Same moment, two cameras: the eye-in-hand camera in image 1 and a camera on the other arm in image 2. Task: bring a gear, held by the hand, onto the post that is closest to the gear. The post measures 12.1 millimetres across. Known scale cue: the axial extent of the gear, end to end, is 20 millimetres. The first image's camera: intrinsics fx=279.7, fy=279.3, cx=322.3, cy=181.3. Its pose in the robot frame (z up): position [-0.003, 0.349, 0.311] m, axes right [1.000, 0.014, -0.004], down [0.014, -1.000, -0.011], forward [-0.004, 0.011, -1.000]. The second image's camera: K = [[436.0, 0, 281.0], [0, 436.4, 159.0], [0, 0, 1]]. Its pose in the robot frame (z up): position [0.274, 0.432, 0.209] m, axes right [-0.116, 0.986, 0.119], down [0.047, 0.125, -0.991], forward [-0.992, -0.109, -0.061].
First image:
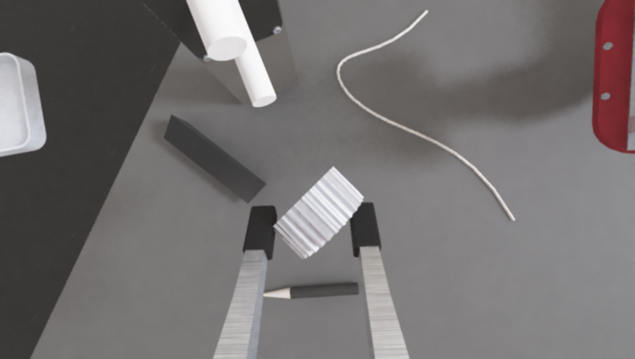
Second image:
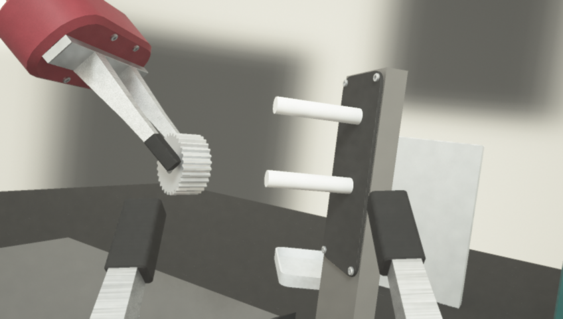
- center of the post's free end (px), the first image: (264, 101)
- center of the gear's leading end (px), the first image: (302, 196)
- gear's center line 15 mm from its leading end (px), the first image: (325, 219)
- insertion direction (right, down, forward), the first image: [-0.37, -0.93, 0.01]
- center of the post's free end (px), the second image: (266, 178)
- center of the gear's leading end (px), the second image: (196, 164)
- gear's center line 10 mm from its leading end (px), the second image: (183, 164)
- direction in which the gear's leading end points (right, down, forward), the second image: [0.78, 0.03, 0.63]
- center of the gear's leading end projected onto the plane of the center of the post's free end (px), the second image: (267, 171)
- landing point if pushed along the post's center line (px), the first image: (262, 97)

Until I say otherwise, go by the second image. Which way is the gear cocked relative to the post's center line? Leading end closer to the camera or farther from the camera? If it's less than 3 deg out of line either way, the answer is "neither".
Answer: farther

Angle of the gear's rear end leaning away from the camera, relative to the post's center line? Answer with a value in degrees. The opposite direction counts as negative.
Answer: -22.6

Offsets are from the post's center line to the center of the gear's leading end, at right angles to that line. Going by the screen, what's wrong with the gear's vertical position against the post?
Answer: It's high

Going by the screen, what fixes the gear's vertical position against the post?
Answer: Bring it lower

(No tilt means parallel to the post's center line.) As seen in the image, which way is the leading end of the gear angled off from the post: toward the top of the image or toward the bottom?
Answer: top

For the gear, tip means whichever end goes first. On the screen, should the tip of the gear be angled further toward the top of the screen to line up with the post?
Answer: No

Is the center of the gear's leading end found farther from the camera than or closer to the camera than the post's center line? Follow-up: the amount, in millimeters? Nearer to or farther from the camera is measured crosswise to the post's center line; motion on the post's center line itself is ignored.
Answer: closer, 1 mm

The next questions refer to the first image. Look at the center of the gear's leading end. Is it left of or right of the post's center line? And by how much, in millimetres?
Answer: 0 mm

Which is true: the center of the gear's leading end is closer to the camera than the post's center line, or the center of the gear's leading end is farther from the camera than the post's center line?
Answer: closer

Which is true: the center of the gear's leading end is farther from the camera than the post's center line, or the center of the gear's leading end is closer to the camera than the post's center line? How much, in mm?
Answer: closer, 5 mm
